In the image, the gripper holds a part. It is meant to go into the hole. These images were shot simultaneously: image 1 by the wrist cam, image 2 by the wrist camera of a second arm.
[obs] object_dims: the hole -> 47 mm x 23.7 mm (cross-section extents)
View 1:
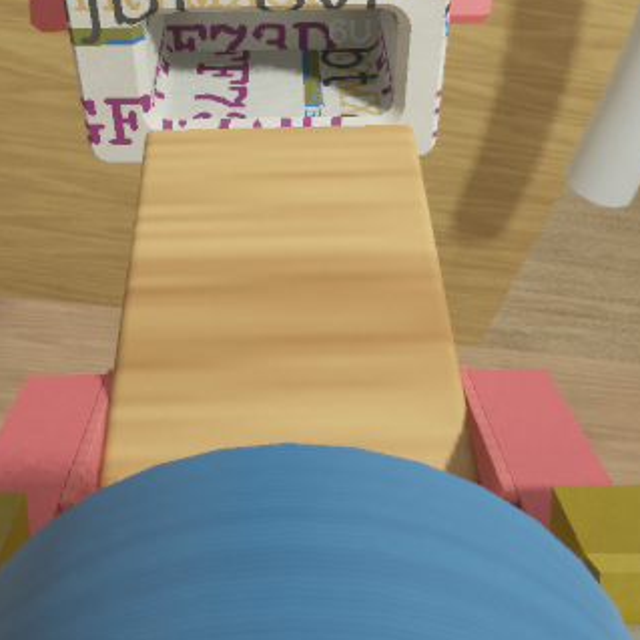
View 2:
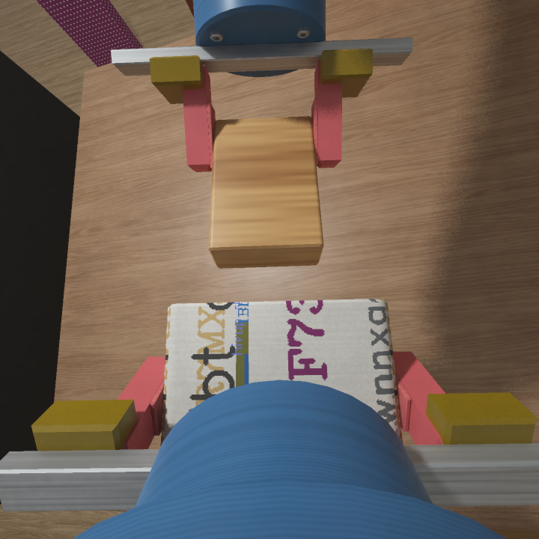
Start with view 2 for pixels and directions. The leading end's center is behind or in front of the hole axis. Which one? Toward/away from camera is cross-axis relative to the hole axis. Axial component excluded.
behind
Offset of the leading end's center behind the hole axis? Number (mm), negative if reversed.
6
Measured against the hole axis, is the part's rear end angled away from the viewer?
yes
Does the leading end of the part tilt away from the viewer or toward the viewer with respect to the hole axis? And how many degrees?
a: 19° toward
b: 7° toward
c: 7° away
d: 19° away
b
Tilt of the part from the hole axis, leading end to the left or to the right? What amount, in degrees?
0°
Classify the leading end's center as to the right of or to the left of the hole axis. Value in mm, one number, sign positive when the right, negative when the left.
-1
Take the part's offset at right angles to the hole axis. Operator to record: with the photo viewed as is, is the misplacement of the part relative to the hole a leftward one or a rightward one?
Leftward
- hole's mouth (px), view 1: x=271, y=72
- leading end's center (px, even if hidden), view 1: x=279, y=168
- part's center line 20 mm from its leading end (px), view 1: x=282, y=261
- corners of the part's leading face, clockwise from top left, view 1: x=150, y=130, x=408, y=124, x=399, y=202, x=162, y=207
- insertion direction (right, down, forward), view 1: [0.00, -0.57, 0.82]
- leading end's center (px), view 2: x=266, y=258
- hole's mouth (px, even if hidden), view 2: x=270, y=309
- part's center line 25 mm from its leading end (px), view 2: x=265, y=205
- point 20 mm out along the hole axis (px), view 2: x=269, y=257
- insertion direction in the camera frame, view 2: [0.02, 0.97, -0.24]
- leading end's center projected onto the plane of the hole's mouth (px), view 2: x=267, y=311
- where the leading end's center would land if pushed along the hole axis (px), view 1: x=278, y=98
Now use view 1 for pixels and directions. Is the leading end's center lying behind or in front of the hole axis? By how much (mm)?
6 mm behind
